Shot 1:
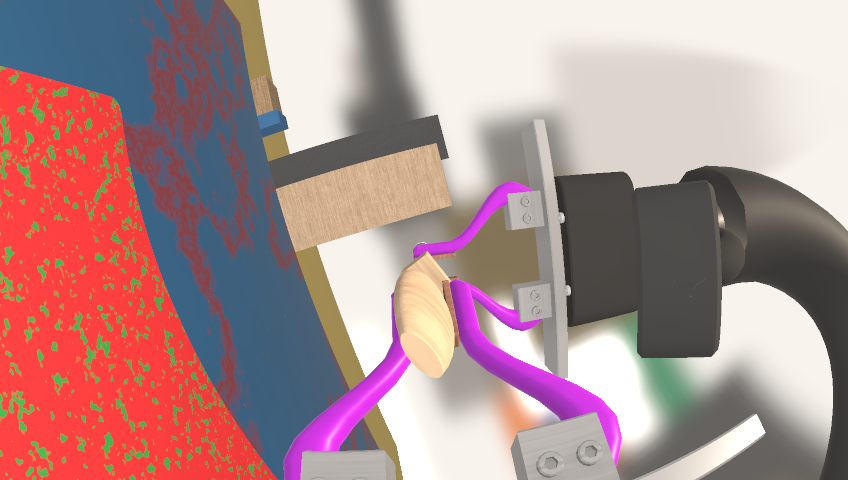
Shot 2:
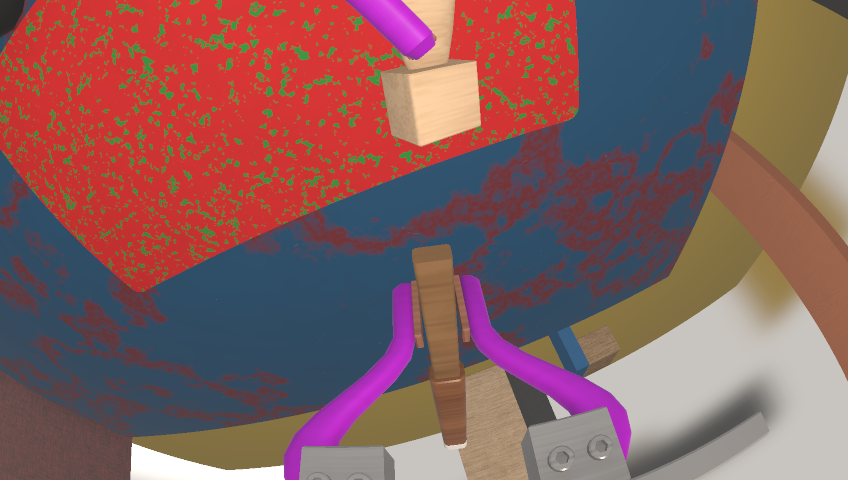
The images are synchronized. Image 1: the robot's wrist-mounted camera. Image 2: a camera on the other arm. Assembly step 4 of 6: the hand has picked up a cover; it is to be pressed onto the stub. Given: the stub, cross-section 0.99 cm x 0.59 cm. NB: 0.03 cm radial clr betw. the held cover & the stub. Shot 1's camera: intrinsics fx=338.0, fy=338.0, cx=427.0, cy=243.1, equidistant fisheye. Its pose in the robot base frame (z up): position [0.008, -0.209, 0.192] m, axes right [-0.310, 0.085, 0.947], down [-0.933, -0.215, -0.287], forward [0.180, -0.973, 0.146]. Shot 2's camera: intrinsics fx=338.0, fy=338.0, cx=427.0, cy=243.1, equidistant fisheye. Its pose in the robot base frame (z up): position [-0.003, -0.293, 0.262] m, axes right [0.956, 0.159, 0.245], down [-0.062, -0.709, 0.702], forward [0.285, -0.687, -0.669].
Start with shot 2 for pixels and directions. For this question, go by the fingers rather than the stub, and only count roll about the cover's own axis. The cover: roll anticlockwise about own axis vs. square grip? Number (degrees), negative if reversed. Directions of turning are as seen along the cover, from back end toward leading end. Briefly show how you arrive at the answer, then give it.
Across its leading end, its midline runs from x=404, y=141 to x=464, y=121
Square in the fingers, that would run from x=398, y=135 to x=473, y=125
So it's rolled about 31° anticlockwise
Answer: +31

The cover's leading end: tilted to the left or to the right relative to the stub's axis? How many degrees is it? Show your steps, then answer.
Leading end at x=436, y=130
20 mm back along its center line: x=423, y=27
If it were straight, that would be at x=425, y=27
The difference has a component of 2.1 px to the left
At about 5.8 px/mm, that's 2.1 / 5.8 = 0.4 mm
Its back end leans asin(0.4 / 20) = 1° that way, so its leading end points to the right
Answer: right, 1 degree

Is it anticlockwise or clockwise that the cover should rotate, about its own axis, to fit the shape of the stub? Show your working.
Across its leading end, its midline runs from x=404, y=141 to x=464, y=121
Matched to the stub, that would run from x=398, y=135 to x=473, y=125
So it's rolled about 31° anticlockwise
Answer: clockwise

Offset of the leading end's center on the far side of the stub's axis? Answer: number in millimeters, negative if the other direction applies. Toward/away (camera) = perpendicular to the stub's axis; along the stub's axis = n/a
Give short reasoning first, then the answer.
Leading end at x=436, y=130, stub at x=431, y=253
Gap along the axis ≈ 32.5 mm
Pushed straight on, it lands at x=447, y=256
Its miss has a component of 4.8 px nearer to the camera
Scale that way ≈ 2.67 px/mm
Offset = 4.8 / 2.67 = 1.8 mm
Answer: -1.8
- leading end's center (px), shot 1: x=427, y=276
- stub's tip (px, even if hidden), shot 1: x=423, y=275
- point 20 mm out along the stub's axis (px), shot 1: x=423, y=282
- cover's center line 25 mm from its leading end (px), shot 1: x=426, y=293
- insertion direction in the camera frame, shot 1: [-0.02, -0.05, 1.00]
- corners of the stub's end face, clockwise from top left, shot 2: x=411, y=248, x=449, y=243, x=452, y=258, x=412, y=264
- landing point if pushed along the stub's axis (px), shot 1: x=426, y=265
